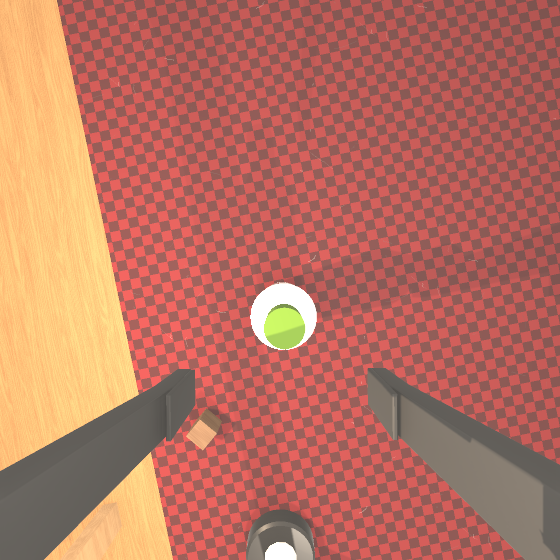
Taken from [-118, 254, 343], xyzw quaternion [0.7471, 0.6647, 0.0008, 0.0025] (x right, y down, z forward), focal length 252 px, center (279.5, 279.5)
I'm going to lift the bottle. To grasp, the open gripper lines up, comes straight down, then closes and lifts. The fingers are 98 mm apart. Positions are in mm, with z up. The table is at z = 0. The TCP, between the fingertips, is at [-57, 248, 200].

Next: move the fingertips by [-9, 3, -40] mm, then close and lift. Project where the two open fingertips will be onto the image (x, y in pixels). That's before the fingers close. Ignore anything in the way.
[215, 350] and [350, 349]

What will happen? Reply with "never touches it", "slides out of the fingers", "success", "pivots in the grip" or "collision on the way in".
slides out of the fingers

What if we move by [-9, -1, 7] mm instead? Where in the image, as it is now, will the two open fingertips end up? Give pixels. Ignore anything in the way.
[186, 375] and [368, 374]

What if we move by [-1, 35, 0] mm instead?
[256, 378] and [428, 377]
